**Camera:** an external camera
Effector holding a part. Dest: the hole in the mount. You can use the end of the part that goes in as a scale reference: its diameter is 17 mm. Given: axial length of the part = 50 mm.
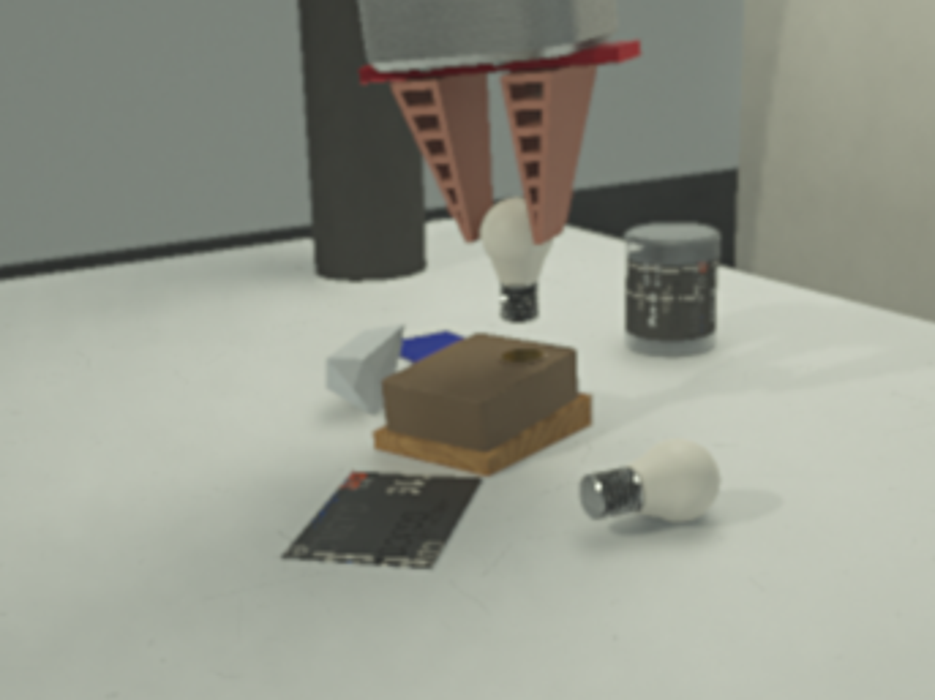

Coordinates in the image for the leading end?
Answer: (519, 317)

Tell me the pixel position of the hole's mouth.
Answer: (522, 355)

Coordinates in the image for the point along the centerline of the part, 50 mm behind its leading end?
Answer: (516, 200)

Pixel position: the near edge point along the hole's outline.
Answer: (522, 362)

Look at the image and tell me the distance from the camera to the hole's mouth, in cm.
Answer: 58.7 cm

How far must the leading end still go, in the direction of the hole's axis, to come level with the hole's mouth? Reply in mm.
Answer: 16.5 mm

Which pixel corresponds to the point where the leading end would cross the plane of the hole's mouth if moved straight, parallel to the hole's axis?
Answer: (522, 355)

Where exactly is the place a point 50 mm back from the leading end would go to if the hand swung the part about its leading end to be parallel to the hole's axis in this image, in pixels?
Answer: (511, 199)

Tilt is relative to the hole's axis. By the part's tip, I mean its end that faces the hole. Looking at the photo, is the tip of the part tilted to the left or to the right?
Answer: To the left.

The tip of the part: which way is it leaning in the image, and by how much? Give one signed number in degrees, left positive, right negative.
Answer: 2.1°

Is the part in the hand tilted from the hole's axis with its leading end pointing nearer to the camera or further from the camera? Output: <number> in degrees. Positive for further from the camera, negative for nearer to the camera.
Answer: +1.5

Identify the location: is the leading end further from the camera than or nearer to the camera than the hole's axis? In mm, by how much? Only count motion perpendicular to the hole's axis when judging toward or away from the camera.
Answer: Can't tell exactly from this view: somewhere between 4.0 mm nearer and 11.0 mm further. I'd look again from closer, or from another side.
